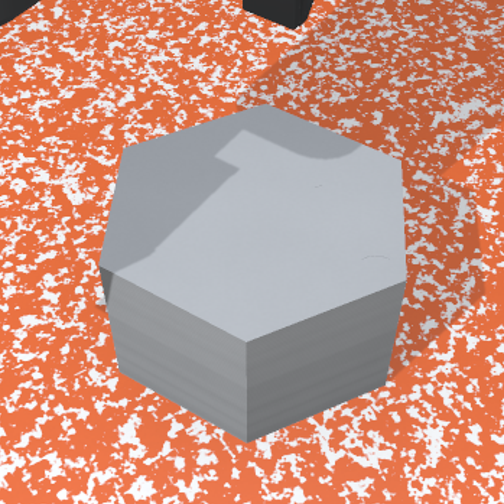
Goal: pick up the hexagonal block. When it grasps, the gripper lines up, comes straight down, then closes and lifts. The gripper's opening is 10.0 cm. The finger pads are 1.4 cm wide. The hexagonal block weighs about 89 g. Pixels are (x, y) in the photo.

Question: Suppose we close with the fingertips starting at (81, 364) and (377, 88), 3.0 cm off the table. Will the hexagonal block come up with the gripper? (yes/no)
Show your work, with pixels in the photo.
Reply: Way in: clear.
The fingers overlap it by 0.4 cm from their tips.
Width at the pads: 5.8 cm
Once gripped, the pads press on it head-on.
Weight: about 89 g
Center of mass: (256, 268), 0.4 cm horizontally from the middle of where it's gripped
The pads can hold that.
Answer: yes
